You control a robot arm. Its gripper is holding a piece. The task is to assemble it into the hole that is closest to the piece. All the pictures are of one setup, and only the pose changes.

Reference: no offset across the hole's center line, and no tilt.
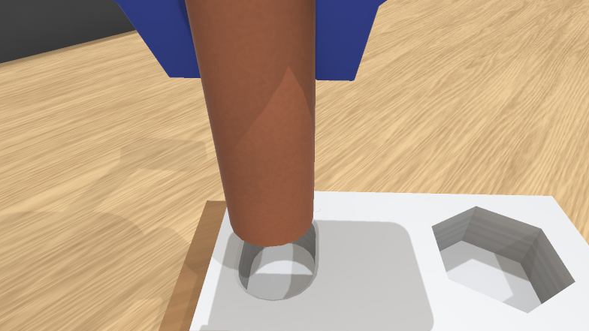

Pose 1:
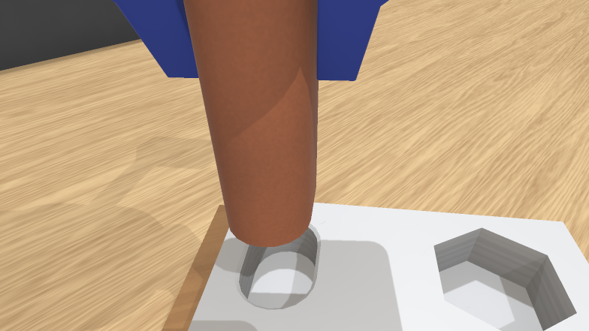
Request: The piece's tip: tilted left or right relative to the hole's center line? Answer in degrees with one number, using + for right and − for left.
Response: 0

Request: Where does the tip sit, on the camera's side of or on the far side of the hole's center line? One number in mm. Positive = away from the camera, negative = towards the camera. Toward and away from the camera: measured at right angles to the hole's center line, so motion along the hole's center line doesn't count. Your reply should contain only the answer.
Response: -0.6

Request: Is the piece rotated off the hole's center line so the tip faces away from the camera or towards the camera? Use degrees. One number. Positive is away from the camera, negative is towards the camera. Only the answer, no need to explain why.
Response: 0

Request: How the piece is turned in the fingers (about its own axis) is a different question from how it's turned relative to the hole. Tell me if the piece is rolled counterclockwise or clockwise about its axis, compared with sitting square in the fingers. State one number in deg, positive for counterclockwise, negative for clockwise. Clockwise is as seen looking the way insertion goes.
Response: -5

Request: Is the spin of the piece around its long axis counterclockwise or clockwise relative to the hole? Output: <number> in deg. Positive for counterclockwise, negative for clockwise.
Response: 0

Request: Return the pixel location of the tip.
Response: [274, 199]

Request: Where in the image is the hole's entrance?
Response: [280, 256]

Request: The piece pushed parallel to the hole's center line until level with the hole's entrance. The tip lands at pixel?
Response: [279, 258]

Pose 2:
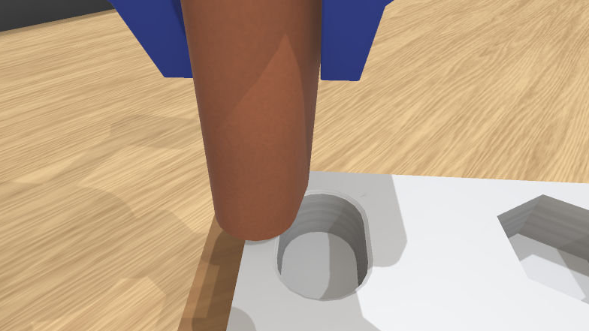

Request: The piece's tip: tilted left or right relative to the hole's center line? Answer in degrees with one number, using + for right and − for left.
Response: -2

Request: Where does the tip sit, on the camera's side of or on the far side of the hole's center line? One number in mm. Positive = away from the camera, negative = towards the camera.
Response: 12.1

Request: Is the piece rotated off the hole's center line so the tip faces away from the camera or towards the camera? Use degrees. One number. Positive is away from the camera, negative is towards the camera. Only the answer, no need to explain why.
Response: 2

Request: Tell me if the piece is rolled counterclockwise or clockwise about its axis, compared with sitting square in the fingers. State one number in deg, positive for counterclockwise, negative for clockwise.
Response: -12

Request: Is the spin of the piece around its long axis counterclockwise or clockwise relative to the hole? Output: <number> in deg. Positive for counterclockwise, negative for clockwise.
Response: -12

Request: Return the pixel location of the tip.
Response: [264, 192]

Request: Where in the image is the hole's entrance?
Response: [322, 236]

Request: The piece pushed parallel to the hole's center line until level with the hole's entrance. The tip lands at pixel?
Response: [265, 202]

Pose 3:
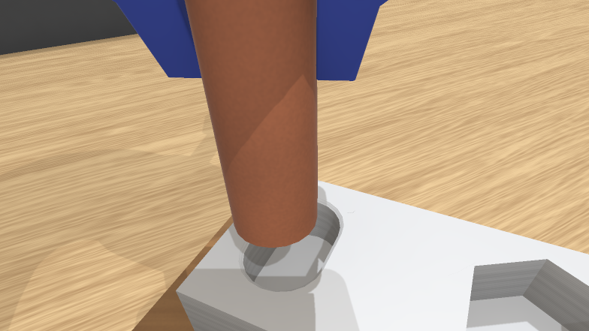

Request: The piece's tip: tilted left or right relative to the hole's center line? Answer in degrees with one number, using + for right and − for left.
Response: 0

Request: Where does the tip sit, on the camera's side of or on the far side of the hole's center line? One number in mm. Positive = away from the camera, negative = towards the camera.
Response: 1.8

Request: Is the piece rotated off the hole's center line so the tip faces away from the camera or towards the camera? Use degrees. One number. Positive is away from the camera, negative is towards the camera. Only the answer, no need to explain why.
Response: -2

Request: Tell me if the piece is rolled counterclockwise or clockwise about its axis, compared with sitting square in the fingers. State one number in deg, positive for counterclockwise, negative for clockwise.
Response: 0

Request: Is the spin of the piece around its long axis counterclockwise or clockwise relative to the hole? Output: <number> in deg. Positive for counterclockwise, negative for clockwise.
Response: 23

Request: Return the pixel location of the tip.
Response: [278, 200]

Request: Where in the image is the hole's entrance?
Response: [293, 237]

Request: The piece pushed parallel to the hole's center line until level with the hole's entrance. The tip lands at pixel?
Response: [281, 234]

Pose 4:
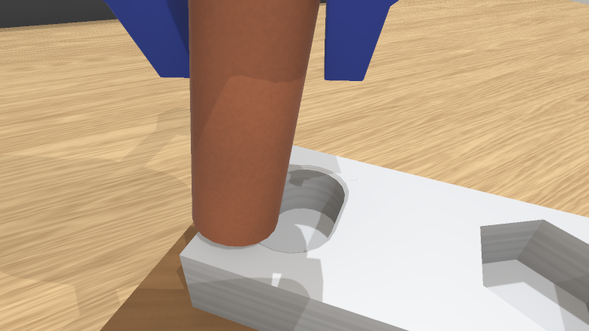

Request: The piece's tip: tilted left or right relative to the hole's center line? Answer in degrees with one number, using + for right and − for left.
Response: -7

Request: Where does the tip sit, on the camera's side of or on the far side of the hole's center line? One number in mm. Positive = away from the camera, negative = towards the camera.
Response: -1.2

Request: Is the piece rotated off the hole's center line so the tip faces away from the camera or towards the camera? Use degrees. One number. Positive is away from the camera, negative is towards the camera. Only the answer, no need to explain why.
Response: 0

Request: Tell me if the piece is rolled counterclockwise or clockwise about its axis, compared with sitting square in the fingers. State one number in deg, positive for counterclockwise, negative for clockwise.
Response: 0

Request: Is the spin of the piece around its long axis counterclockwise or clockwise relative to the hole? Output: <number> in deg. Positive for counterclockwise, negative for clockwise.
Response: 17

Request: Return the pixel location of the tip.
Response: [240, 198]

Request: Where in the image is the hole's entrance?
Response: [299, 202]

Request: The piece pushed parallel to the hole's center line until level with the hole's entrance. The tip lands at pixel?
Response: [241, 206]

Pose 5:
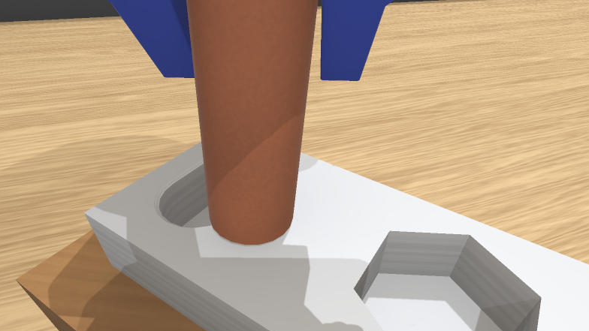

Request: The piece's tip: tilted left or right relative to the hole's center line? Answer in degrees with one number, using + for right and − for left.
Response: -4

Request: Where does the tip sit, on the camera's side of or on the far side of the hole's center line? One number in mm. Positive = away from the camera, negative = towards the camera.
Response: -9.6

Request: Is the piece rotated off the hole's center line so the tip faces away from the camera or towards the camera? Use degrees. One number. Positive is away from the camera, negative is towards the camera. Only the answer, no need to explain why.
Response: 2

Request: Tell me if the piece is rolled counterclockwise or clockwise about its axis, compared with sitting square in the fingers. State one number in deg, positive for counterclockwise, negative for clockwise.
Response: 0

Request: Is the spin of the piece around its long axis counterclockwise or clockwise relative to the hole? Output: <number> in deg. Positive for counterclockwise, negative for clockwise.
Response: 30

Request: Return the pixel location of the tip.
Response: [255, 196]

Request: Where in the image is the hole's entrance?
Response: [217, 183]

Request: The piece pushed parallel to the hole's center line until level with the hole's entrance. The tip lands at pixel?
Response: [256, 201]
